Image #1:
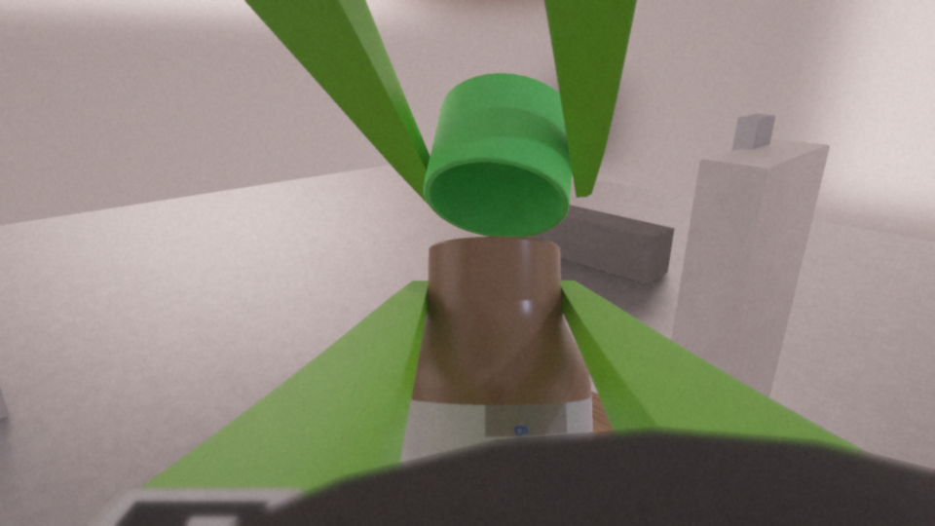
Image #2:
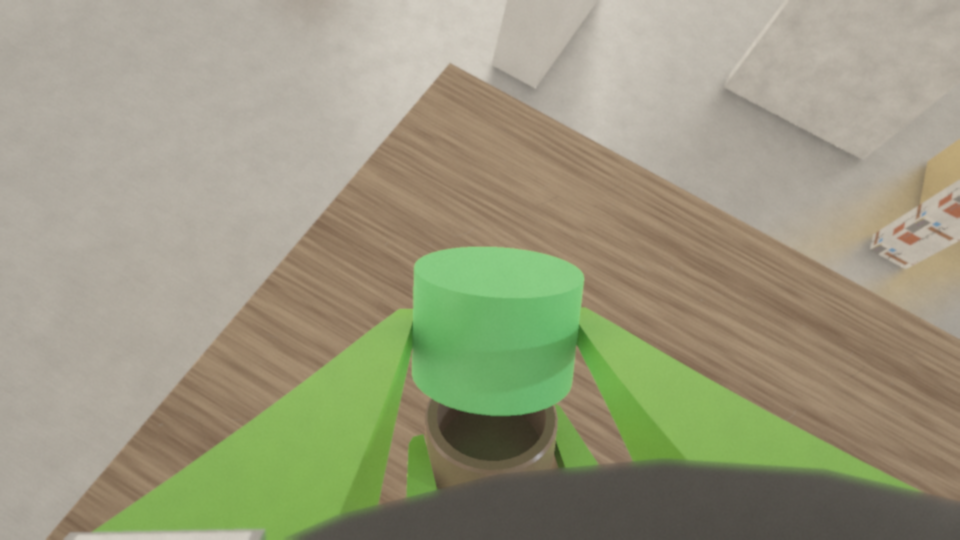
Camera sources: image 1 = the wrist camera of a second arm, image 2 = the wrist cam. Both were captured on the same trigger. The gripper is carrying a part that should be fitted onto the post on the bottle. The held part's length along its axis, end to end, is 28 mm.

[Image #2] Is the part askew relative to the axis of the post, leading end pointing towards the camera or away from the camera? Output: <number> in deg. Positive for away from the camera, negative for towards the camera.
-20

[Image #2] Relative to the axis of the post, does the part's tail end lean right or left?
right

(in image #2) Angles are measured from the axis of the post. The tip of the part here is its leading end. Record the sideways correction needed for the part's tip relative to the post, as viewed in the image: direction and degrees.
Right, 2°

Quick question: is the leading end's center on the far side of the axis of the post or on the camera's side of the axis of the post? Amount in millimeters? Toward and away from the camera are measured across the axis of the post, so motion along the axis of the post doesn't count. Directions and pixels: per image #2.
far side, 2 mm

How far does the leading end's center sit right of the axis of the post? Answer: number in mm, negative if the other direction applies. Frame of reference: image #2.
0
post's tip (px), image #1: [493, 247]
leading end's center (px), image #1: [495, 202]
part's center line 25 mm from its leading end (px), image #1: [505, 131]
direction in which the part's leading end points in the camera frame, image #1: [-0.15, 0.89, -0.43]
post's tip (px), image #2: [491, 413]
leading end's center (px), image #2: [491, 373]
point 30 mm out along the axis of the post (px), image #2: [494, 330]
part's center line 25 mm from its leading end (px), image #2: [498, 280]
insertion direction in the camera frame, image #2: [-0.01, 0.80, 0.60]
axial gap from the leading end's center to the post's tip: 13 mm
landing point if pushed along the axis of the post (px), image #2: [490, 406]
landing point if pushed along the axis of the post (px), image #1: [495, 249]
